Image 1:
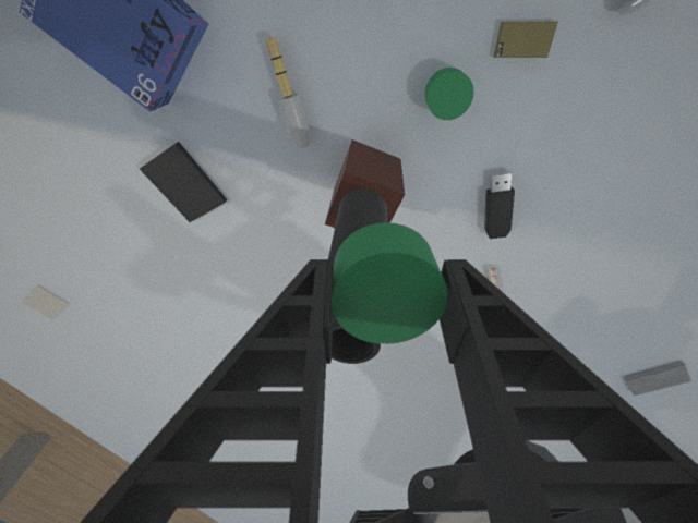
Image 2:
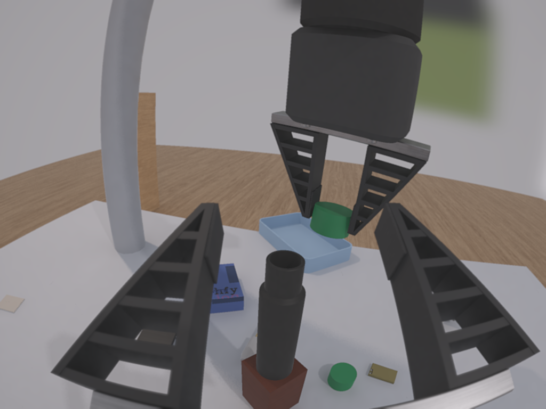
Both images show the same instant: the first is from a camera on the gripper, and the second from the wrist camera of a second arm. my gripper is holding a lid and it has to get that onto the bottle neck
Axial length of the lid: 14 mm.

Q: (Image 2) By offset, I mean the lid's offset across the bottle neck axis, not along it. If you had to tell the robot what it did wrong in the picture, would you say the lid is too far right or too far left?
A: I'd say it's too far right.

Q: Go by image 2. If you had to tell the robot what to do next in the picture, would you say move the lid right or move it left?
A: I'd say move it left.

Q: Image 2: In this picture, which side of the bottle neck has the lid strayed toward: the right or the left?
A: It has strayed toward the right.

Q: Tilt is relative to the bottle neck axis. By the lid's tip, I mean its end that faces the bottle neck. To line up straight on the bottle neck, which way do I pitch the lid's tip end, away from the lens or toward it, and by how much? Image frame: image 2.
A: Away from the lens, 3°

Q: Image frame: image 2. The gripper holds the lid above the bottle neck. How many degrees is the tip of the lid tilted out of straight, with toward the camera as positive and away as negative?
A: +3°

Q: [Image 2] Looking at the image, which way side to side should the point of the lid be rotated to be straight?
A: Right

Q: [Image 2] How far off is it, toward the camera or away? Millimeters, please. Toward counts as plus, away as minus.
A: -32.1 mm

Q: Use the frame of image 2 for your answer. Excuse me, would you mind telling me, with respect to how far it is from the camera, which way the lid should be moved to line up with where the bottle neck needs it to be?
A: Nearer the camera

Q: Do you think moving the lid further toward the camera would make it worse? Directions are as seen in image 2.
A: No
